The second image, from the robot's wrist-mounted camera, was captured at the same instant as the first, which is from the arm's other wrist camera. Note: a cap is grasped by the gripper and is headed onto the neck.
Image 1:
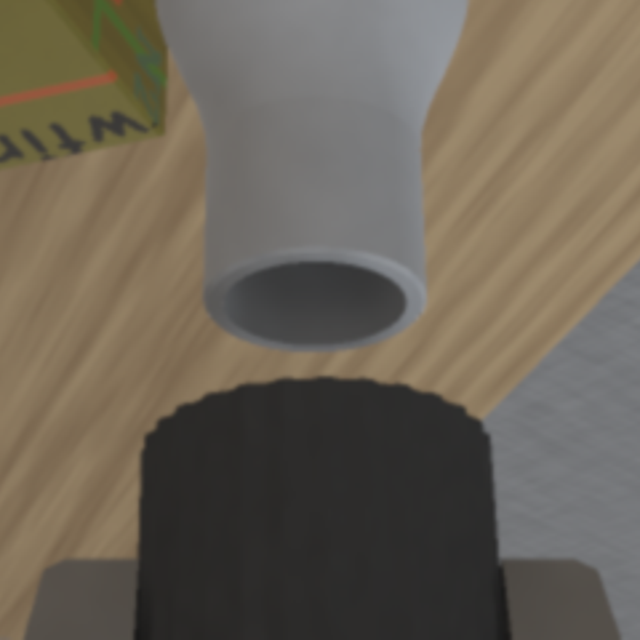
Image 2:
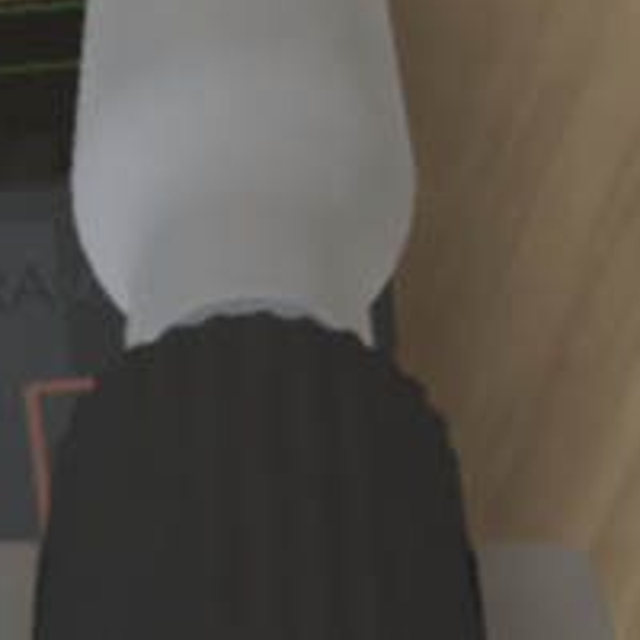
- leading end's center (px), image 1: (316, 452)
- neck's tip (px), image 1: (315, 304)
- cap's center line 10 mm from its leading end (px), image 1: (319, 623)
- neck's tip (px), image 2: (251, 403)
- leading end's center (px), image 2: (255, 489)
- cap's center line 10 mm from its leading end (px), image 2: (257, 618)
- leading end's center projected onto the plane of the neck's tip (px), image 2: (251, 388)
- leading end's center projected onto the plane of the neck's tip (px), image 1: (314, 312)
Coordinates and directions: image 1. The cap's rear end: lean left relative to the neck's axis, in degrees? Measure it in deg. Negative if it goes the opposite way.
-1
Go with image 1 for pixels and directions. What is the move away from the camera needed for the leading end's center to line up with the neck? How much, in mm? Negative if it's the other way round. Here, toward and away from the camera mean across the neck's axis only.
-1
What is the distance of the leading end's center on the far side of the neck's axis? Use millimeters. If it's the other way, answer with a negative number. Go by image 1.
1
